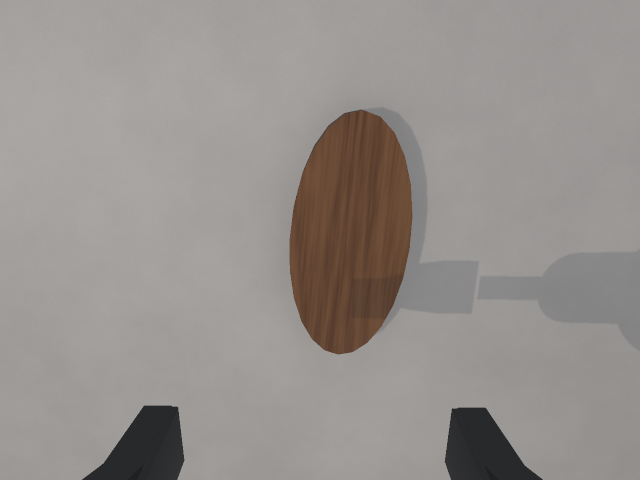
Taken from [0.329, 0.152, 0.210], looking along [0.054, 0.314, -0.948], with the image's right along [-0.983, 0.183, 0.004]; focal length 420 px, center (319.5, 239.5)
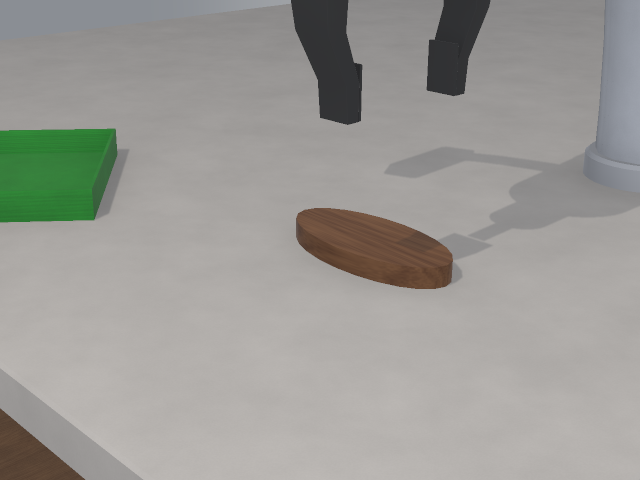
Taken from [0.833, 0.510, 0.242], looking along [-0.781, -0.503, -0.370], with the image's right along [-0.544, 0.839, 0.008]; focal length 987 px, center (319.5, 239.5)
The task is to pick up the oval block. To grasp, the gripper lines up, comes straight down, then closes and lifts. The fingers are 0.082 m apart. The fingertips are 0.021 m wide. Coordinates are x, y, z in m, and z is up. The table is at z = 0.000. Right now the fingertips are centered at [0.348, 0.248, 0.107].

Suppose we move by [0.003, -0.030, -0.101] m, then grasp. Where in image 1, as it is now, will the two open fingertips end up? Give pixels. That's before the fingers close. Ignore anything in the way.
[220, 239] and [379, 240]

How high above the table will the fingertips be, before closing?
0.006 m

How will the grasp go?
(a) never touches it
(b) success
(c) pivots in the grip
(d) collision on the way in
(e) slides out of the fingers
d
